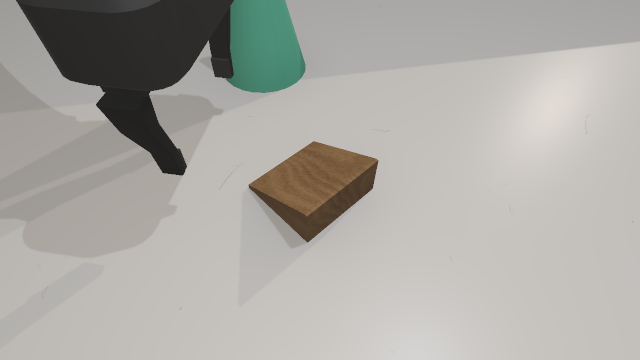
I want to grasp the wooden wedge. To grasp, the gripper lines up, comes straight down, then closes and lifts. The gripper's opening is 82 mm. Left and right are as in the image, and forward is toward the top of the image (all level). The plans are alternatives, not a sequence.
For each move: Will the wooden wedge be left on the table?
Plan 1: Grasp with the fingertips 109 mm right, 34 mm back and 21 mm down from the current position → Yes
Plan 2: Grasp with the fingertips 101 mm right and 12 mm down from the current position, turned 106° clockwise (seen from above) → Yes
